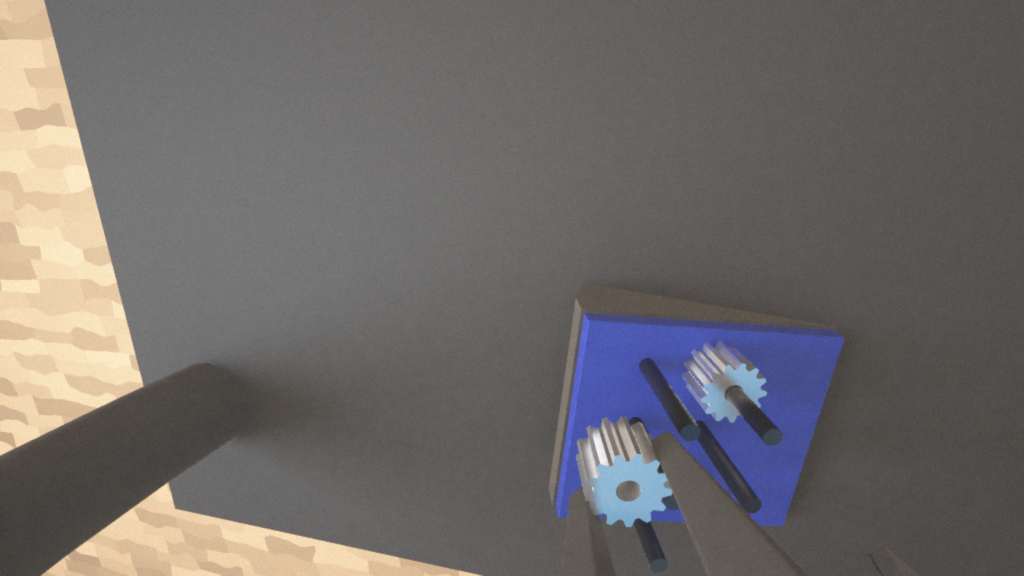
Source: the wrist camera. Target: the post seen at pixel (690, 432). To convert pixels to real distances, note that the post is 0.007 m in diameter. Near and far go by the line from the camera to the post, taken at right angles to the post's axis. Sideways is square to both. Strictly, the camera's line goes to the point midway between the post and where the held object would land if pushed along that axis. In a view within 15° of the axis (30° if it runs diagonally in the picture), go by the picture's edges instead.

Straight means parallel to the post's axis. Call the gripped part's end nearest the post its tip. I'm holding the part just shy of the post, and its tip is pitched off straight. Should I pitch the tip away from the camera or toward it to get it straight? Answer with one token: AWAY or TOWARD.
TOWARD
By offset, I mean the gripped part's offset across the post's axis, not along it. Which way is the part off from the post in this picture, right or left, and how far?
Left, 26.0 mm
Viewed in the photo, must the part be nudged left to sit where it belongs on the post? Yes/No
No
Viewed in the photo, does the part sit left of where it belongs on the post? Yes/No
Yes
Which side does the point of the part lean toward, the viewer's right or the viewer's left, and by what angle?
The viewer's right, 2°
